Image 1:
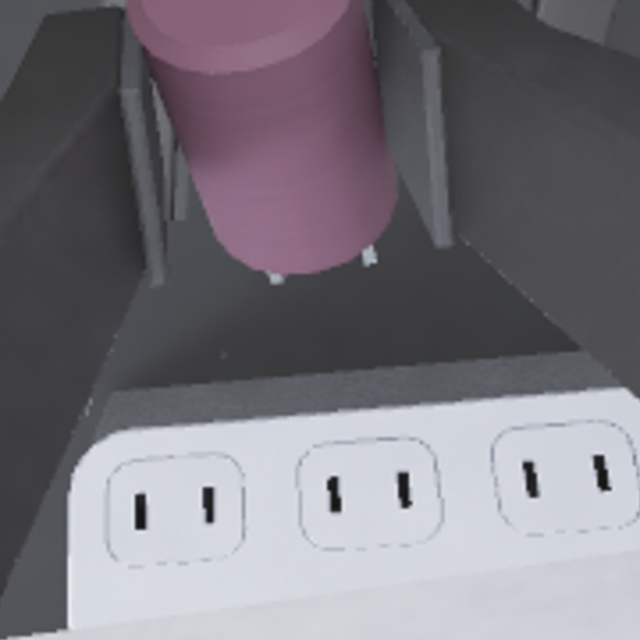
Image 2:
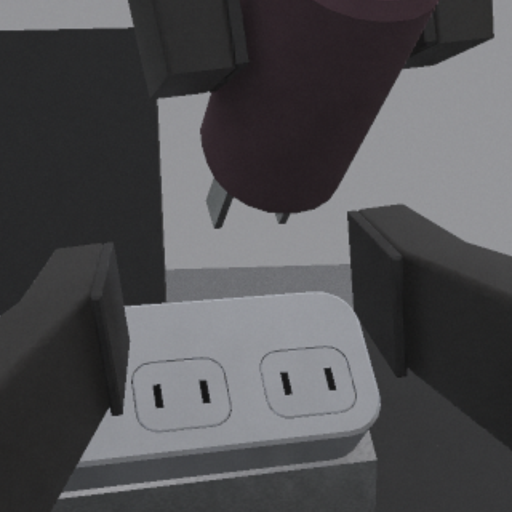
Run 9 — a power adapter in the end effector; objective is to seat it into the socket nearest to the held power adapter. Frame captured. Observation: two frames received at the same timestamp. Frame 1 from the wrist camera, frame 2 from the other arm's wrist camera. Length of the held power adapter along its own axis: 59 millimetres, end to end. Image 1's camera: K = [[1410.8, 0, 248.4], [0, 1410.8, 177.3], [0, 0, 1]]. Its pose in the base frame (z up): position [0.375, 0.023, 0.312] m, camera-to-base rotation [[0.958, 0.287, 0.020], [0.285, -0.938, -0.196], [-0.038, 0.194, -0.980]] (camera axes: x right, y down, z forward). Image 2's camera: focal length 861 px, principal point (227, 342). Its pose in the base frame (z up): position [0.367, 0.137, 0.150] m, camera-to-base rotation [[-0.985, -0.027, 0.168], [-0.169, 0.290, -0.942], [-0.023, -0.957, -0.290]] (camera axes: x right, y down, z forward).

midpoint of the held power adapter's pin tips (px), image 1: (321, 255)
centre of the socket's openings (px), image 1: (369, 492)
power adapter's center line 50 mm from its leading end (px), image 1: (250, 15)
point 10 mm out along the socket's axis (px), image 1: (367, 470)
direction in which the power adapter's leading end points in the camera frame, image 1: [0.19, 0.55, 0.81]
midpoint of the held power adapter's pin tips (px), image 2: (245, 213)
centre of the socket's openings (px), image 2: (181, 393)
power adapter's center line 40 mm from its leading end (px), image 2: (313, 49)
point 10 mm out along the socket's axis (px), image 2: (185, 377)
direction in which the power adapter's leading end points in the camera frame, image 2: [-0.23, 0.48, 0.85]
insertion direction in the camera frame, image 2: [-0.14, 0.47, 0.87]
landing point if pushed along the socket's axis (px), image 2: (196, 396)
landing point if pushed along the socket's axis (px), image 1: (347, 488)

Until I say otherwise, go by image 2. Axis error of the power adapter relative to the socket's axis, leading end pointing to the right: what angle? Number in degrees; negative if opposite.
-5

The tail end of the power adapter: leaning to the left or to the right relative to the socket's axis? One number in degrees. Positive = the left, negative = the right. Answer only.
-5

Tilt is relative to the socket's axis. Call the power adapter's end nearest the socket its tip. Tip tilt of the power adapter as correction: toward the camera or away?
As correction, the tip should be tilted 2° away from the camera.

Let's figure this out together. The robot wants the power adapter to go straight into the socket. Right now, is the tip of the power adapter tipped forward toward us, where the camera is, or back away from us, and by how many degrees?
Forward toward us, 2 degrees.

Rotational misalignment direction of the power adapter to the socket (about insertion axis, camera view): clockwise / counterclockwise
counterclockwise

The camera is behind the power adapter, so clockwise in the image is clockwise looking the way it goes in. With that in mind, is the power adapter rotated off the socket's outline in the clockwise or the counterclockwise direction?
It's rotated off in the counterclockwise direction.

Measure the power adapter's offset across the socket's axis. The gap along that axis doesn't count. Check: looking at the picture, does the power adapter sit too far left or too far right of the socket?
Too far right

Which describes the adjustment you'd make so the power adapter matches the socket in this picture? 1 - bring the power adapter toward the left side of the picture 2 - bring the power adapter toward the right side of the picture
1

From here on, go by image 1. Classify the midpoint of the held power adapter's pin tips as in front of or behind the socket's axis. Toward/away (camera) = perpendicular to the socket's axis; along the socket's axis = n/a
behind
